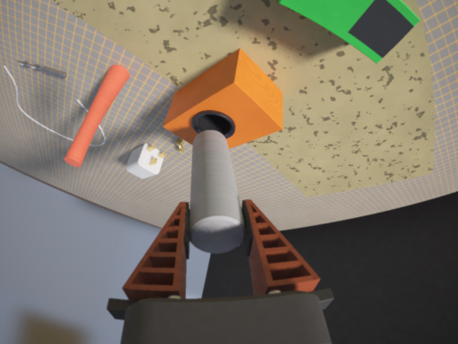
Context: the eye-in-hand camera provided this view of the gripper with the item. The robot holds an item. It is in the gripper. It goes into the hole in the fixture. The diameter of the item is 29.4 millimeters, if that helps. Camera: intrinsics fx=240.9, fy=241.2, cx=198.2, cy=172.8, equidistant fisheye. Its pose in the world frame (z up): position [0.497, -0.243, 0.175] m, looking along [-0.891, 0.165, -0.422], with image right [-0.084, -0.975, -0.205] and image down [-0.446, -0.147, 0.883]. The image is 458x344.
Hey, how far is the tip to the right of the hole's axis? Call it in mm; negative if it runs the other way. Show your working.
Tip at (209, 145), hole at (213, 127)
Gap along the axis ≈ 17.7 mm
Pushed straight in, it lands at (213, 128)
Its miss has a component of 0.7 px to the right
Scale that way ≈ 1.13 px/mm
Offset = 0.7 / 1.13 = 0.6 mm
Answer: 0.6
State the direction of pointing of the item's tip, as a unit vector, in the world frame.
[-0.49, 0.22, -0.85]
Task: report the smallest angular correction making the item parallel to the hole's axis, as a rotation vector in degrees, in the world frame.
[-13, -29, 0]
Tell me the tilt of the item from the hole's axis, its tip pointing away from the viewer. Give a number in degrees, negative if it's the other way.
31
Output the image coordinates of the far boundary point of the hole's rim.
(211, 137)
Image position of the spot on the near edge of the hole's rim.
(215, 116)
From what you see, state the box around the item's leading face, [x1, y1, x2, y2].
[194, 131, 225, 158]
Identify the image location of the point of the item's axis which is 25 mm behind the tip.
(211, 160)
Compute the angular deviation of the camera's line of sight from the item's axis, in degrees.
28
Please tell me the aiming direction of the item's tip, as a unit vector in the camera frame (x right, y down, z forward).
[0.00, -0.56, 0.83]
